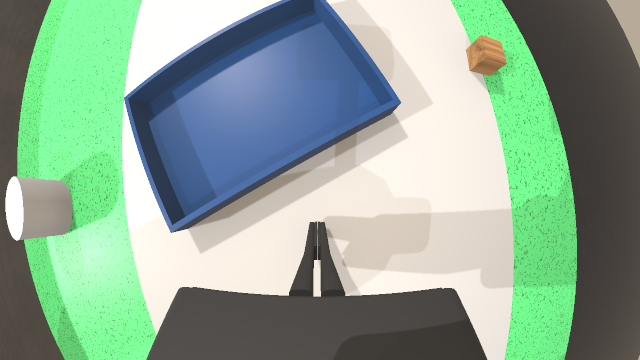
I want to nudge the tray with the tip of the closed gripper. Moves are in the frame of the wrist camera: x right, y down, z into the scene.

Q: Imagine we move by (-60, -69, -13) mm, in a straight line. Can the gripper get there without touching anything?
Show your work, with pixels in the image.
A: Path of the gripper's tip: (317, 228) to (226, 124)
Height above the table: 5 mm to 21 mm
After 40 mm, a finger hits the tray at (269, 176).
Answer: No.

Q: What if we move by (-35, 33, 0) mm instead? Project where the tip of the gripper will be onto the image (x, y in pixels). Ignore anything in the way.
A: (267, 273)

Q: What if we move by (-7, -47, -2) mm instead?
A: (306, 158)
